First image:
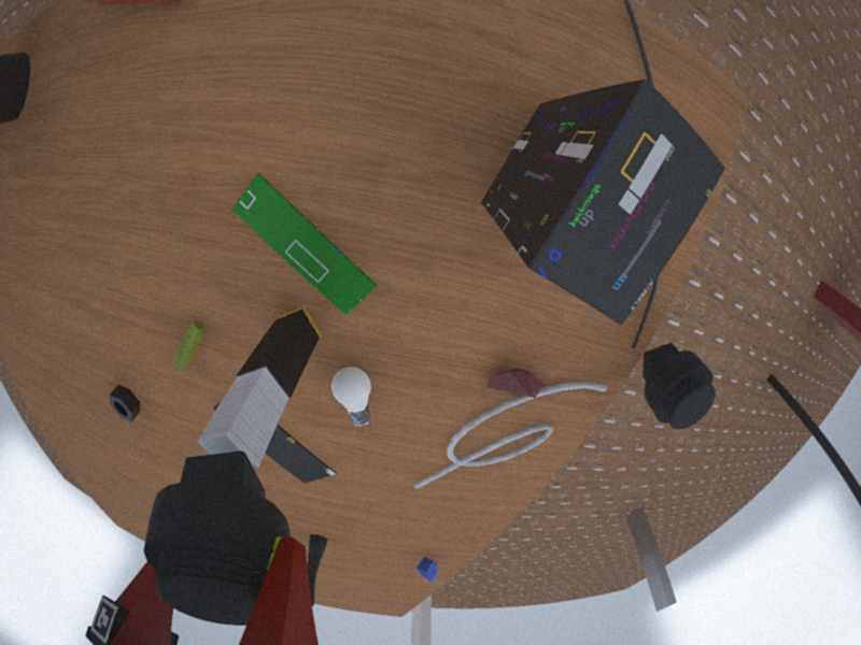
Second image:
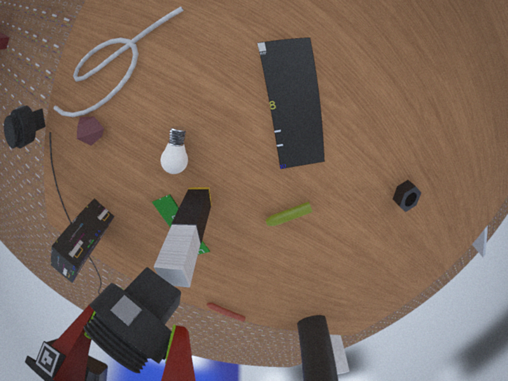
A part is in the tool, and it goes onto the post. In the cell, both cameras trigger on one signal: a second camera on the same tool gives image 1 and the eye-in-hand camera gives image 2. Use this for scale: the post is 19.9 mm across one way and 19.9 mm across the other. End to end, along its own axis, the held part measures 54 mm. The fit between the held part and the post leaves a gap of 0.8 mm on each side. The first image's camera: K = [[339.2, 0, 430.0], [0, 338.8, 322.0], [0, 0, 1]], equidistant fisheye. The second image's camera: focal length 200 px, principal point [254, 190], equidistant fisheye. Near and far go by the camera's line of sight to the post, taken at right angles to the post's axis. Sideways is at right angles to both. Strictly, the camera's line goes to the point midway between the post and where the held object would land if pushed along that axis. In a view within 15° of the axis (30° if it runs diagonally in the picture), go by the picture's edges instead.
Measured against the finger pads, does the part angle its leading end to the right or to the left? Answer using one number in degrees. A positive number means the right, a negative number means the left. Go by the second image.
+20

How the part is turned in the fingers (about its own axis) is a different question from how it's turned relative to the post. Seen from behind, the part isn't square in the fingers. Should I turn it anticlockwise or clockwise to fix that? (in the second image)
anticlockwise

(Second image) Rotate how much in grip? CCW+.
+21°

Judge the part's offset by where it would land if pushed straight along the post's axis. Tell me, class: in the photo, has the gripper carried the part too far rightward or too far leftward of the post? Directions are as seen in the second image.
It has carried it too far leftward.

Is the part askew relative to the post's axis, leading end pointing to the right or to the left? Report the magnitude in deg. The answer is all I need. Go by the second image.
right, 20°

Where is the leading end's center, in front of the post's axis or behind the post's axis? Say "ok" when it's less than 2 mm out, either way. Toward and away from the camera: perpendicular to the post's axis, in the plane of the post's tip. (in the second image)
ok

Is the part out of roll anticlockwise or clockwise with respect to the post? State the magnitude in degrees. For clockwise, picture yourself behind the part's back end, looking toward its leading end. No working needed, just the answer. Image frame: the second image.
clockwise, 21°

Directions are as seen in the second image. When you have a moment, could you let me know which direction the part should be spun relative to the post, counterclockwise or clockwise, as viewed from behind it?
Counterclockwise

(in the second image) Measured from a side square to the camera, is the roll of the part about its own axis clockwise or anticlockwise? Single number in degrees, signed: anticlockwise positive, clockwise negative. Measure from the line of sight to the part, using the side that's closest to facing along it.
+15
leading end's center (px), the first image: [226, 476]
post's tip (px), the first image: [227, 455]
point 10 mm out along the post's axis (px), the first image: [217, 474]
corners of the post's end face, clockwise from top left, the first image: [197, 441], [226, 435], [258, 468], [228, 471]
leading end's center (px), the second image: [163, 287]
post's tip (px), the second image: [172, 277]
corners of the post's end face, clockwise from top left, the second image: [153, 267], [182, 269], [189, 287], [163, 284]
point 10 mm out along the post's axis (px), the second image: [168, 290]
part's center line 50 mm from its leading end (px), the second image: [113, 347]
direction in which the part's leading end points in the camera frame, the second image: [0.34, -0.43, 0.84]
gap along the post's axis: 9 mm
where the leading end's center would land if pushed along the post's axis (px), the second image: [167, 275]
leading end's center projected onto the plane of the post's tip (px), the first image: [234, 457]
